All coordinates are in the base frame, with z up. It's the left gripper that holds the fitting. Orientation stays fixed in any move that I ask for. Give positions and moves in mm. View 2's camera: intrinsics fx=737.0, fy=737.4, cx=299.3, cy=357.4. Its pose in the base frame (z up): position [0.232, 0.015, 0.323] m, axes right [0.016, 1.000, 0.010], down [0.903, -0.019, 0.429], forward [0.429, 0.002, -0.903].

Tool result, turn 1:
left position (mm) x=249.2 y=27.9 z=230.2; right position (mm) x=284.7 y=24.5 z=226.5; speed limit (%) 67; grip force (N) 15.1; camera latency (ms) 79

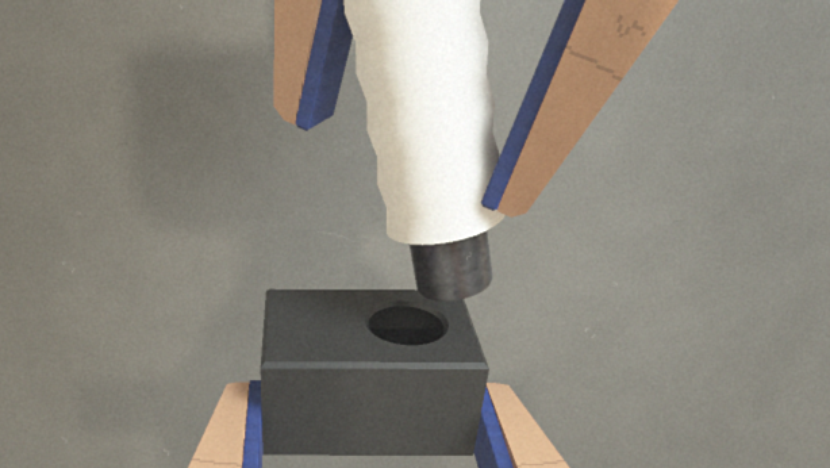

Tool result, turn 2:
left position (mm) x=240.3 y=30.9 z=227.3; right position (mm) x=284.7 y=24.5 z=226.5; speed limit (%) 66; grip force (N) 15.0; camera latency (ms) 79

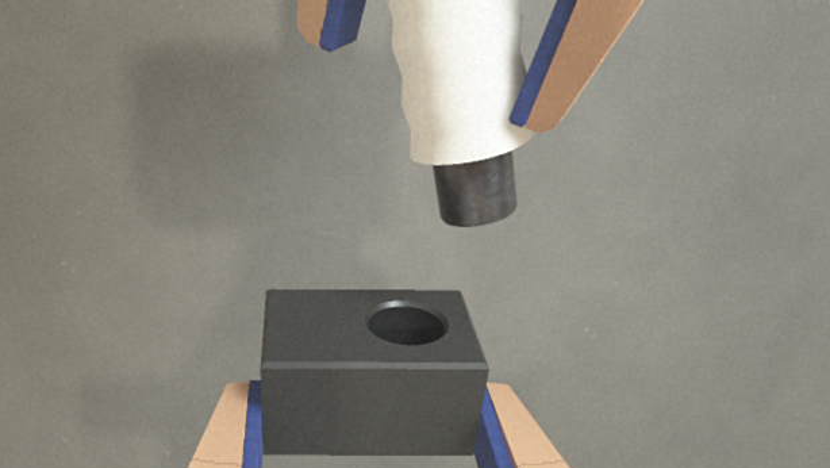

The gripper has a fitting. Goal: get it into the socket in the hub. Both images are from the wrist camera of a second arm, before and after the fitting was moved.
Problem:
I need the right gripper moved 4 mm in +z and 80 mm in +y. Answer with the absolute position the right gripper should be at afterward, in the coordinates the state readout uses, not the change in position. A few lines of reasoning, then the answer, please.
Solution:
Now at x=284.7 y=24.5 z=226.5
Move by x=0.0 y=80.0 z=4.0
x: 284.7 + 0.0 = 284.7
y: 24.5 + 80.0 = 104.5
z: 226.5 + 4.0 = 230.5
So: x=284.7 y=104.5 z=230.5
